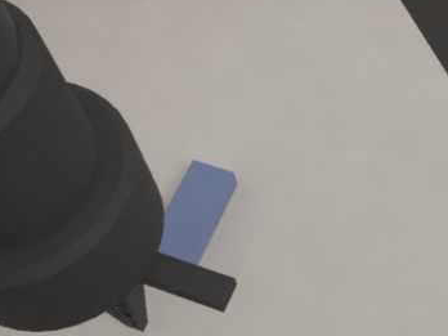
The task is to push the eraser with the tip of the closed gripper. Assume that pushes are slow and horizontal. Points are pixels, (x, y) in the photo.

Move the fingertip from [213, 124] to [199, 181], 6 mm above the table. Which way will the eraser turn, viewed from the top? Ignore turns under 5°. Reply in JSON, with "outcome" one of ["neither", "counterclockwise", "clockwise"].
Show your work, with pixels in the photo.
In the photo, it goes mostly down.
The center of mass is at [191, 219].
The push's line passes through the center of mass.
Pushing down, through the center of mass, slides it with almost no turn.
Answer: {"outcome": "neither"}
